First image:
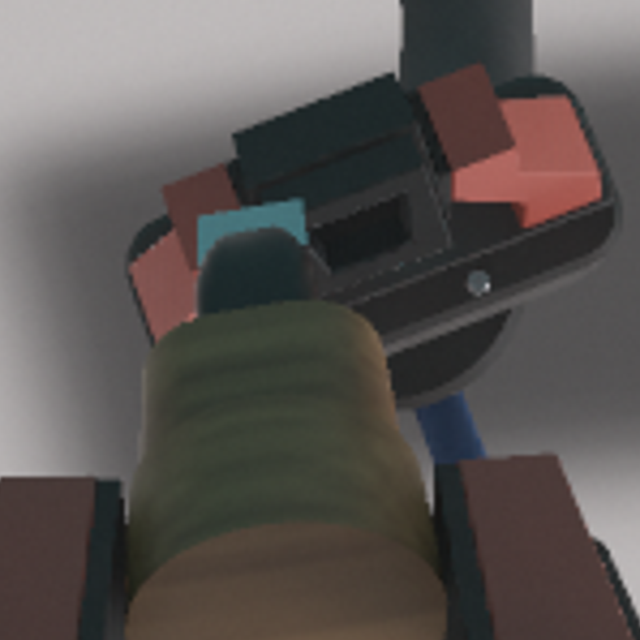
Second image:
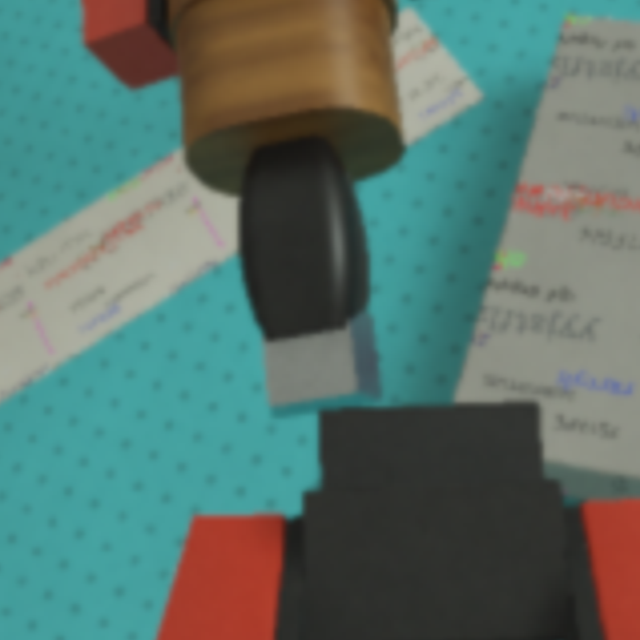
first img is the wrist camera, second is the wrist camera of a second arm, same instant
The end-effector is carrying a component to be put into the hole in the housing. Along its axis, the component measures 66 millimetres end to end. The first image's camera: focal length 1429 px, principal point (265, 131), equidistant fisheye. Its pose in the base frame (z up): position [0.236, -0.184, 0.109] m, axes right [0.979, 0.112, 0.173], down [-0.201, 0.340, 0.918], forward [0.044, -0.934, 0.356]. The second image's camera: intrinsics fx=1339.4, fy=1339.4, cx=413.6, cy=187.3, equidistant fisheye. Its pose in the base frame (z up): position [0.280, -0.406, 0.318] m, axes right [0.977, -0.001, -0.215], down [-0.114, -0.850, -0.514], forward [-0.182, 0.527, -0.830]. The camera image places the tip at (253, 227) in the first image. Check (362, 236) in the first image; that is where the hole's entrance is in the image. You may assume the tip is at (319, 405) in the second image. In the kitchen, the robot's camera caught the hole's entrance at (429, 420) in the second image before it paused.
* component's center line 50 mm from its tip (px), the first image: (277, 509)
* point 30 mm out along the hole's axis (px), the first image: (412, 375)
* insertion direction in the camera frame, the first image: [-0.14, -0.47, 0.87]
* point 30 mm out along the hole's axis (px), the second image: (419, 156)
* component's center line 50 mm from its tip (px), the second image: (284, 22)
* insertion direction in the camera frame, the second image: [0.03, 0.92, -0.40]
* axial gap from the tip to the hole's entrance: 5 mm
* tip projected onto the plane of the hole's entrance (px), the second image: (320, 445)
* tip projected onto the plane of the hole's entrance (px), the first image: (248, 208)

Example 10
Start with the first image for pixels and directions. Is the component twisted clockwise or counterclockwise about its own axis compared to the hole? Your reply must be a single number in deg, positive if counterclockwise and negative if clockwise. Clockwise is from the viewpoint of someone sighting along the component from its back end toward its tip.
-10

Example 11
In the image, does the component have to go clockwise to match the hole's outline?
No.

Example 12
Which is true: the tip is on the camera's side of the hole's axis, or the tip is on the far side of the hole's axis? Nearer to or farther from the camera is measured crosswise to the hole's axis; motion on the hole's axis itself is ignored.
camera's side

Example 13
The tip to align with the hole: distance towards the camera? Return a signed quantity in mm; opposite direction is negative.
-9

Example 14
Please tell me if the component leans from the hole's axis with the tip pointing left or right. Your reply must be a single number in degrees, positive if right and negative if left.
5

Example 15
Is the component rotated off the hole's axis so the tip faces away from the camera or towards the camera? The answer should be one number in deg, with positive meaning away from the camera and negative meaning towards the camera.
0

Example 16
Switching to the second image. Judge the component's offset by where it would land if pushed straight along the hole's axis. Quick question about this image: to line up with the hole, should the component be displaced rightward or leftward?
It should be displaced rightward.

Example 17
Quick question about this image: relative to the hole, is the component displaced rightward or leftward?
It's displaced leftward.
